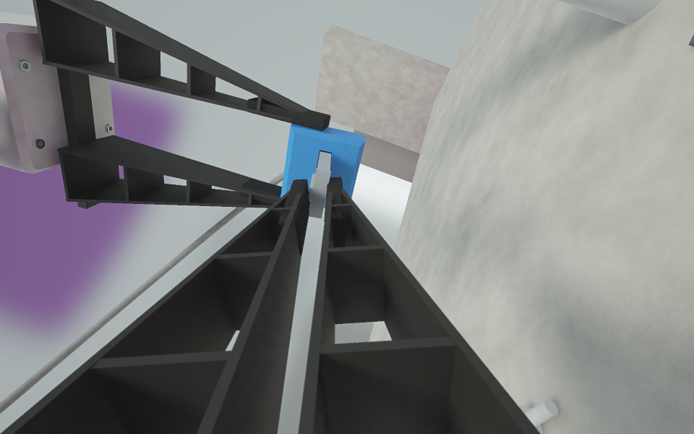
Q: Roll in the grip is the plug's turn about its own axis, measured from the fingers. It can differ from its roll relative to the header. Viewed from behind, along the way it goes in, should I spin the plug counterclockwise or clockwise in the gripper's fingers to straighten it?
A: counterclockwise
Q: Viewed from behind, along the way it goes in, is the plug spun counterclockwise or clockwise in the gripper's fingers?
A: clockwise
